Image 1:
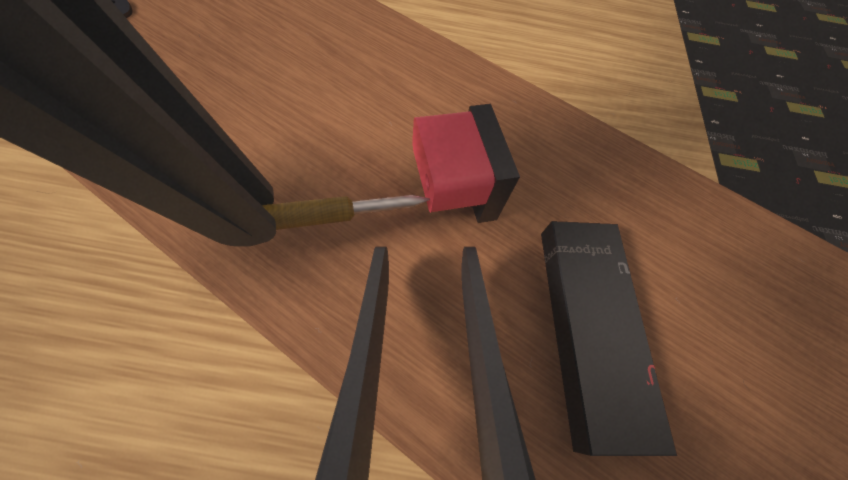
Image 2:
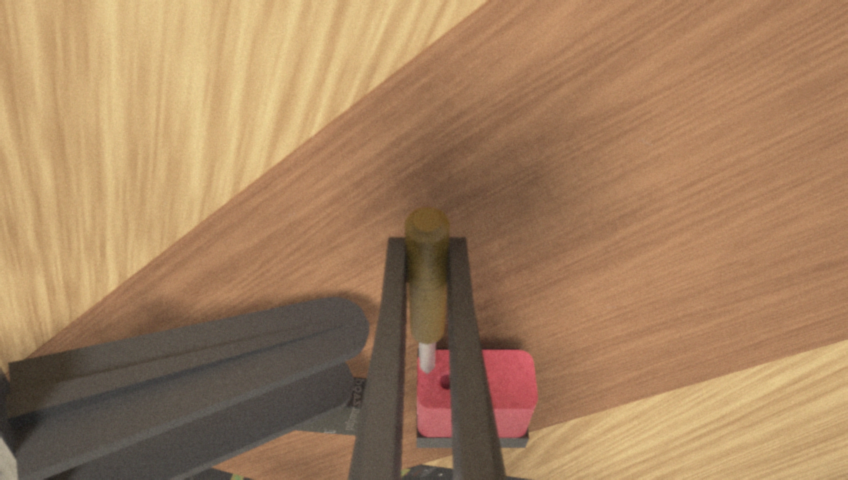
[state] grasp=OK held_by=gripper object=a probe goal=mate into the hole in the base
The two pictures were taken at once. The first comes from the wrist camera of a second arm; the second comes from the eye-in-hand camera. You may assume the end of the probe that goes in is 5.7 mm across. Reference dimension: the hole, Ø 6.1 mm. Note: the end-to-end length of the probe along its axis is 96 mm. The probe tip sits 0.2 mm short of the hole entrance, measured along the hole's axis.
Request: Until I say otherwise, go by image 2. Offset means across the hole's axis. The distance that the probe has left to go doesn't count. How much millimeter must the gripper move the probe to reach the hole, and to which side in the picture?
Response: 7.7 mm to the right
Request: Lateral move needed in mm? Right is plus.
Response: 7.7 mm
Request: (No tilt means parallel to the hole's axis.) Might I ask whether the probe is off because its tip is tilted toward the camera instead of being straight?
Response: No
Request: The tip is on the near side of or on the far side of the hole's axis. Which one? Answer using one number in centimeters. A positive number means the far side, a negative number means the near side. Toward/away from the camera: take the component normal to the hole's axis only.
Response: 0.26
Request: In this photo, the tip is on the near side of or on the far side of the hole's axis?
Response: Far side
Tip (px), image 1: (429, 199)
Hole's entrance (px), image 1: (427, 182)
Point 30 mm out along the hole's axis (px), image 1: (362, 191)
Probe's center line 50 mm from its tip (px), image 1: (318, 211)
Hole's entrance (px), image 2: (447, 381)
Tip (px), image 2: (427, 373)
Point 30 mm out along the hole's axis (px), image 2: (450, 340)
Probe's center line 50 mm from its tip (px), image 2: (427, 310)
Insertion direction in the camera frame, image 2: [-0.01, 0.64, 0.77]
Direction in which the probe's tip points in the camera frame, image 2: [0.00, 0.58, 0.82]
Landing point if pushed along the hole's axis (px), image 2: (427, 373)
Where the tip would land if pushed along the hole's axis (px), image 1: (430, 199)
